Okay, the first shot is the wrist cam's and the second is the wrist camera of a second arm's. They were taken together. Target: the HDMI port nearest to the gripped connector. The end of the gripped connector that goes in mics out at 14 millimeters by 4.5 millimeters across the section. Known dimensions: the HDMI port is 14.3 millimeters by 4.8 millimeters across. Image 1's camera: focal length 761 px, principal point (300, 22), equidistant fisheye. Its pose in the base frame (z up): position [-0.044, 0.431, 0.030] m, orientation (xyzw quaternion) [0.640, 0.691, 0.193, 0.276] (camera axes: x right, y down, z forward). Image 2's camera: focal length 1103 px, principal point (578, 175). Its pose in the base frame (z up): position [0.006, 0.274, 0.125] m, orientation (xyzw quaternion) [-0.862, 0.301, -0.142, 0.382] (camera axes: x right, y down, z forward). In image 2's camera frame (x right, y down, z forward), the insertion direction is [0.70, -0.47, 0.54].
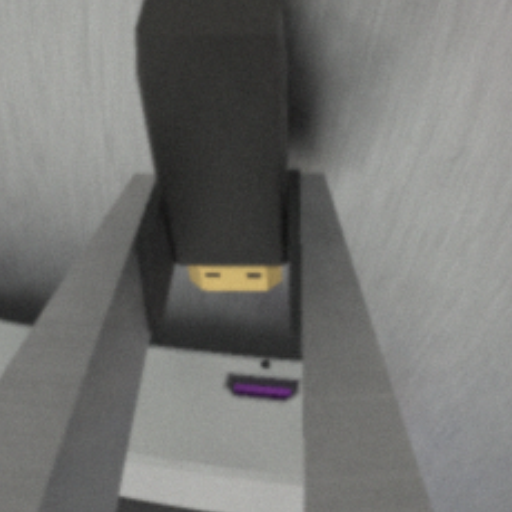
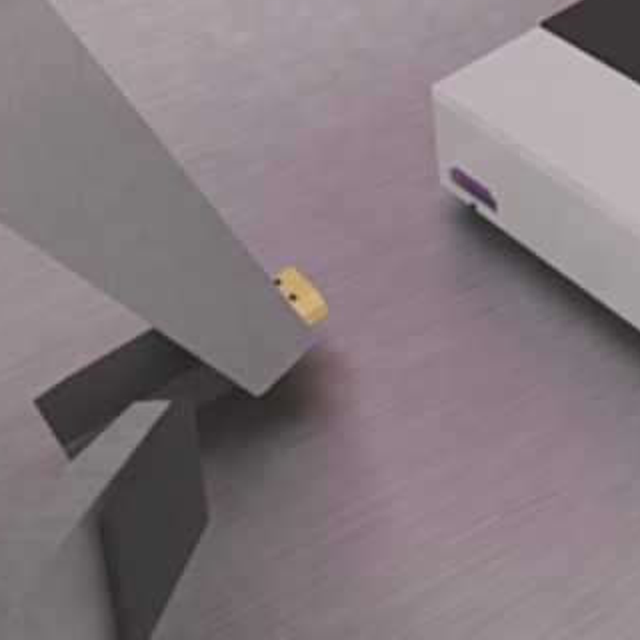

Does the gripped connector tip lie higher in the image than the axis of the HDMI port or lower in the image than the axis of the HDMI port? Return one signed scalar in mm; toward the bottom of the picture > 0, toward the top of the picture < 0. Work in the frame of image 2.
-1.0

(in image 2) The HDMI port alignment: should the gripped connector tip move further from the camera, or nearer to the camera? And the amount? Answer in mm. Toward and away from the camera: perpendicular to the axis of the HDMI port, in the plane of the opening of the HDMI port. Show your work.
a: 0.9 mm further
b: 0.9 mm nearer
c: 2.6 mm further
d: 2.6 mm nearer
Image 2: tip at (308, 286), HDMI port at (473, 187)
Image 1: tip at (236, 279), HDMI port at (261, 387)
Let g be the gap along the axis, d the offset away from image 2's camera, and s the offset downward in image 2
s ≈ -1.0 mm
In image 2 it looks 36.5 mm out along the axis: 0.88 g + 0.47 d = 36.5
In image 1 it looks 1.2 mm across the axis (right is positive): 0.91 d - 0.41 s = 1.2
Solving: g = 41.0 mm, d = 0.9 mm
Answer: b

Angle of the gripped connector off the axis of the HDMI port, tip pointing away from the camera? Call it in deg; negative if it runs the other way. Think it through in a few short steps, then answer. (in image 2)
If it were straight, the gripped connector would be seen about 72° from end-on
It's seen about 77° from end-on
Its back end leans 77 - 72 = 5° further from the camera, so its tip points nearer to the camera
Answer: -5

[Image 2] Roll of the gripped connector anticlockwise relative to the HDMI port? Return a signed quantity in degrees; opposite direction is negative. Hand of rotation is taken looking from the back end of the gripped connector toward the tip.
8
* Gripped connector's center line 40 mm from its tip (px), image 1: (214, 80)
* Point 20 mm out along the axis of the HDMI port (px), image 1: (246, 341)
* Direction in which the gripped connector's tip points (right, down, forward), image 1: [0.01, 0.82, 0.58]
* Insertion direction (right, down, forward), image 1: [0.09, 0.78, 0.61]
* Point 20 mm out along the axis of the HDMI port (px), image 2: (398, 235)
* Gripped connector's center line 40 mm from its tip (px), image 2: (109, 406)
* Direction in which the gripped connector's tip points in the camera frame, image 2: [0.75, -0.47, 0.46]
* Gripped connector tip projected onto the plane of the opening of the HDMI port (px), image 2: (468, 185)
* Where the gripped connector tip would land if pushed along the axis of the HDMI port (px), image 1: (268, 388)

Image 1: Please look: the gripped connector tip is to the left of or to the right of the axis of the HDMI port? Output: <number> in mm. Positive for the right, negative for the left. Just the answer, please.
1.2

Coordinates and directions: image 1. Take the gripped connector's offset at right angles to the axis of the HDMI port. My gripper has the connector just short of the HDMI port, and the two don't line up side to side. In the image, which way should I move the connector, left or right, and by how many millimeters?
Left, 1.2 mm

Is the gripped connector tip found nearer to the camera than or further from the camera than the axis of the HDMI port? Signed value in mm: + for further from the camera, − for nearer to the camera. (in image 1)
-0.5
